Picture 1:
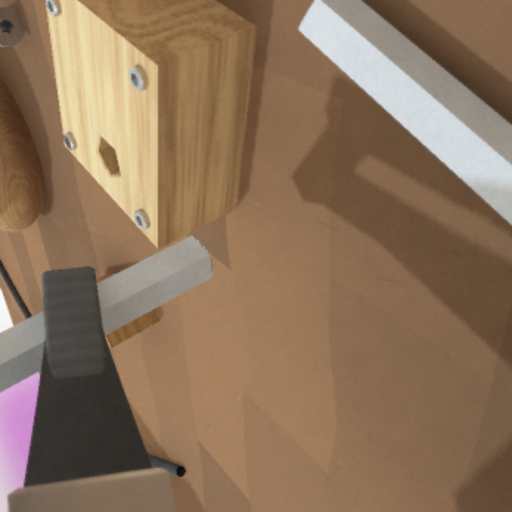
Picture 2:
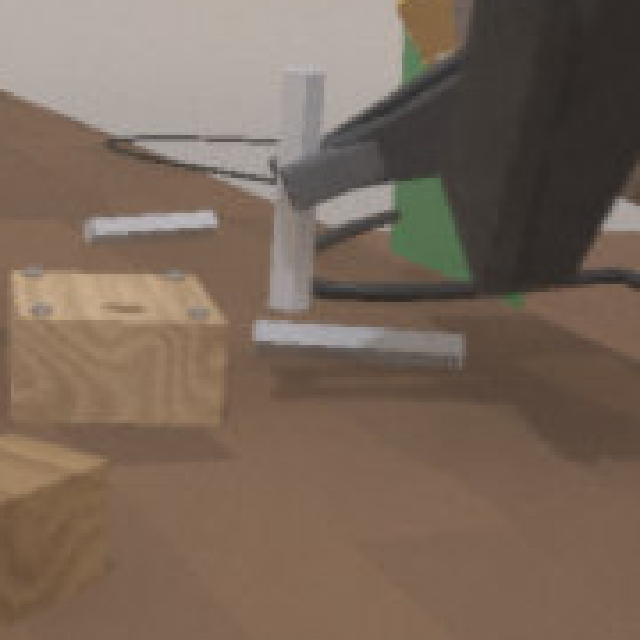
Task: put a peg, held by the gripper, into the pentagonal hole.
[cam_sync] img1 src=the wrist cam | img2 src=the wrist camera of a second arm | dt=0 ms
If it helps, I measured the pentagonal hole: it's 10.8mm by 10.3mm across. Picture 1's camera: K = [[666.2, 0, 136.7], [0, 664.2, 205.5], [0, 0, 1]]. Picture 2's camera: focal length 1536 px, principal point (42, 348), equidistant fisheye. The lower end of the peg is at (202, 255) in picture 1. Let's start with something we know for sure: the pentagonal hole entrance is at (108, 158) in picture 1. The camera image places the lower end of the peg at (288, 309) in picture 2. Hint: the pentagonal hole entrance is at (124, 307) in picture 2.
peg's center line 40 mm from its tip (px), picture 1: (21, 350)
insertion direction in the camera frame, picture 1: [0.84, -0.40, 0.37]
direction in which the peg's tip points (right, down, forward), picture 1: [0.84, -0.39, 0.38]
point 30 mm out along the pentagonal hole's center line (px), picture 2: (130, 171)
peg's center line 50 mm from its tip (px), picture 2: (302, 85)
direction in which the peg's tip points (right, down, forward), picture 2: [-0.03, 0.97, 0.24]
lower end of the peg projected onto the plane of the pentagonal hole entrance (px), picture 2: (288, 310)
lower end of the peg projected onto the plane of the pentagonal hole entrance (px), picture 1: (202, 255)

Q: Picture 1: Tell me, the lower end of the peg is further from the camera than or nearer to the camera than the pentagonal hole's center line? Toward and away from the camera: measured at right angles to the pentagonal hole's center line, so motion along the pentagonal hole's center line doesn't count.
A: nearer

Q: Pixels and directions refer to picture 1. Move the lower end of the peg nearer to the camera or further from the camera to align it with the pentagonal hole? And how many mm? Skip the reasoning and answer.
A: further, 24 mm

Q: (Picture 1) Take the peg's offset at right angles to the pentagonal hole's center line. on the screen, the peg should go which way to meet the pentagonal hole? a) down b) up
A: b

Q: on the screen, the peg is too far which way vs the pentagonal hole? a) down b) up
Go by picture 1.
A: a

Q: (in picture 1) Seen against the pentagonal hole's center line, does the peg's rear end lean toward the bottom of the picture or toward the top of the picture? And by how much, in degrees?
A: 0 deg

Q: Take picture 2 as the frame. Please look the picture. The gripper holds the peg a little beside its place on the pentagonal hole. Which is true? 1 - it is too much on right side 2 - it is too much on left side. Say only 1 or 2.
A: 1

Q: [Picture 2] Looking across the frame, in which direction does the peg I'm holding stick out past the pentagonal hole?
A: To the right.

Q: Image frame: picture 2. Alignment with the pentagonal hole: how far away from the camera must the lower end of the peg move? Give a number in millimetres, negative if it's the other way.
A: -7

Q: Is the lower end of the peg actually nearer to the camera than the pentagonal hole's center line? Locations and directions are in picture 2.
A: no
